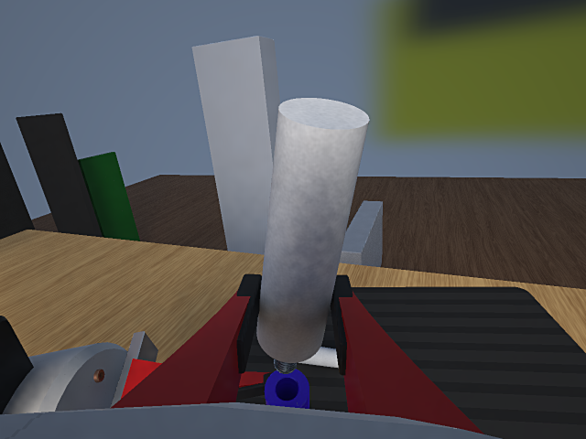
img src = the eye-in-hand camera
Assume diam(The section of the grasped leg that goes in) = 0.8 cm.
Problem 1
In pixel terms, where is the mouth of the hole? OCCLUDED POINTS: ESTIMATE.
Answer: [286, 388]
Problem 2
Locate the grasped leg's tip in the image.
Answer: [285, 363]
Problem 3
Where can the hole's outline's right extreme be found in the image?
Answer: [298, 387]
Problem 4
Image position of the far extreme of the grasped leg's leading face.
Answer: [284, 352]
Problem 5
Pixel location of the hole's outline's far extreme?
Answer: [286, 377]
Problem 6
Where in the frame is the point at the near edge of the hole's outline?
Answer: [287, 400]
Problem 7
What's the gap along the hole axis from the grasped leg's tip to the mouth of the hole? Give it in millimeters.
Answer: 17.3 mm
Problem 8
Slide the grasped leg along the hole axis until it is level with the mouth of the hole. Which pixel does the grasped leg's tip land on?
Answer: [286, 388]
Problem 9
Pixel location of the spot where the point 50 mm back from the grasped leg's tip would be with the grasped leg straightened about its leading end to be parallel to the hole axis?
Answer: [278, 253]
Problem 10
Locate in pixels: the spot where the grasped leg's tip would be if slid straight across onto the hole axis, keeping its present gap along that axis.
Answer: [285, 362]
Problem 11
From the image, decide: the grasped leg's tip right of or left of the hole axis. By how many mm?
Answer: 0.0 mm
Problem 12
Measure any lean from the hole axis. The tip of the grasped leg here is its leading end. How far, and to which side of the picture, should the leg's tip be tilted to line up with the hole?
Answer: 7° to the right
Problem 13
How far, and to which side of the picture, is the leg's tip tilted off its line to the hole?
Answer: 7° to the left
